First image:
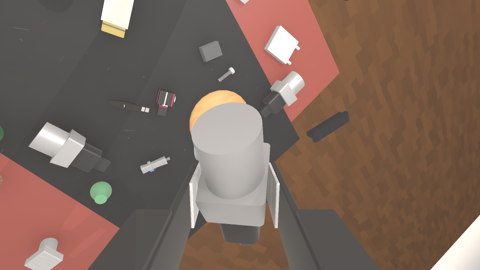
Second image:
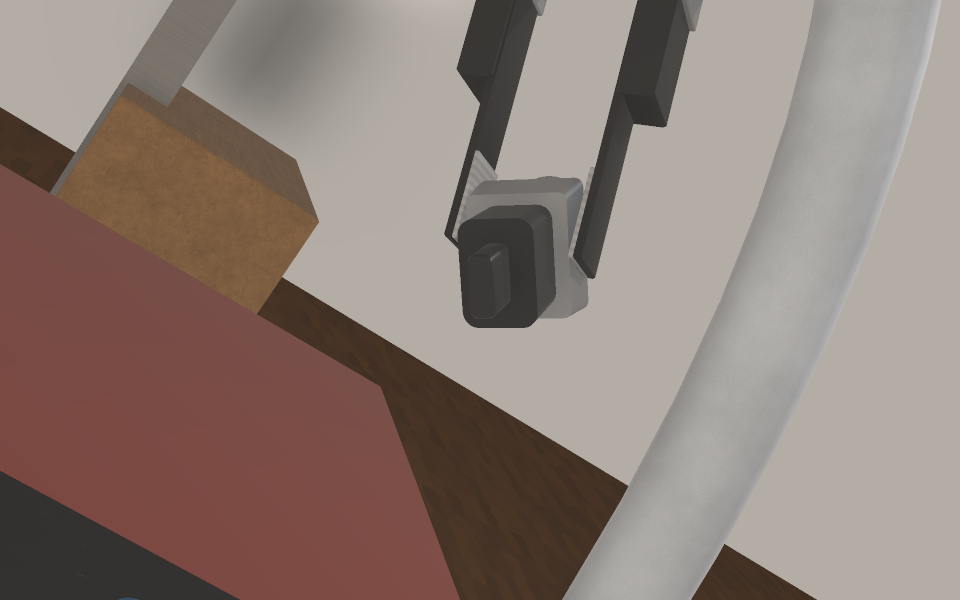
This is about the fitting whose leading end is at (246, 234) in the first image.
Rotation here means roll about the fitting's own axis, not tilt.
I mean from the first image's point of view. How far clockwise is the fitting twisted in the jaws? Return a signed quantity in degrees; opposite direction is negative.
9.4
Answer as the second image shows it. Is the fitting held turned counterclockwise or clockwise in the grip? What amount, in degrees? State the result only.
Counterclockwise, 9.4 deg
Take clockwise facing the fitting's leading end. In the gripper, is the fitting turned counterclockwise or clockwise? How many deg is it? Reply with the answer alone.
Counterclockwise, 9.4 deg
